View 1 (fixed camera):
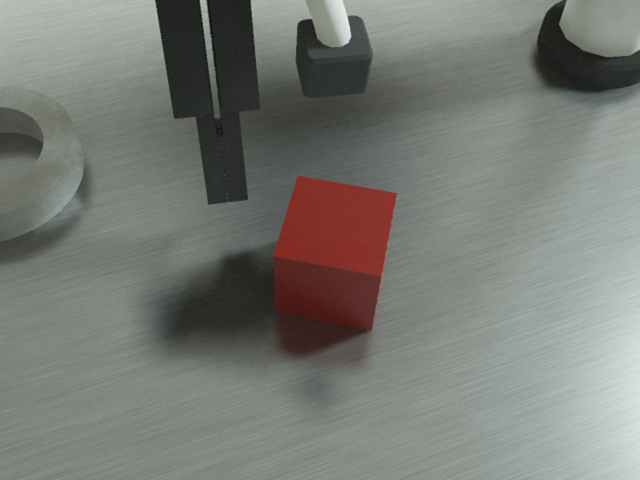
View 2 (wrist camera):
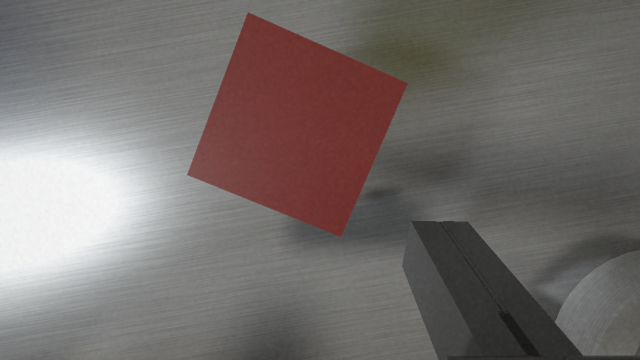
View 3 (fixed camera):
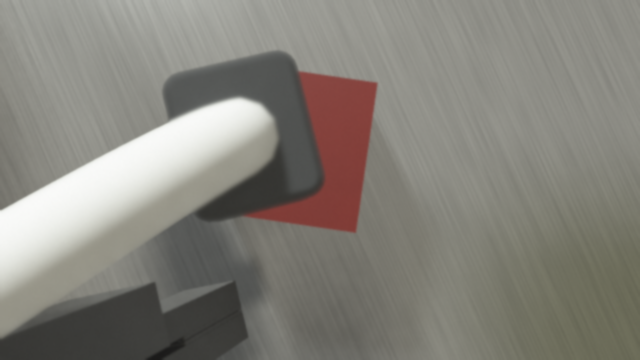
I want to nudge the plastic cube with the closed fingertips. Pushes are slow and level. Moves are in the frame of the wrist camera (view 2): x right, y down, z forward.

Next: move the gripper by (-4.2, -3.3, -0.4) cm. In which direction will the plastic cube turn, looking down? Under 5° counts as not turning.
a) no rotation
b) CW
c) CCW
a
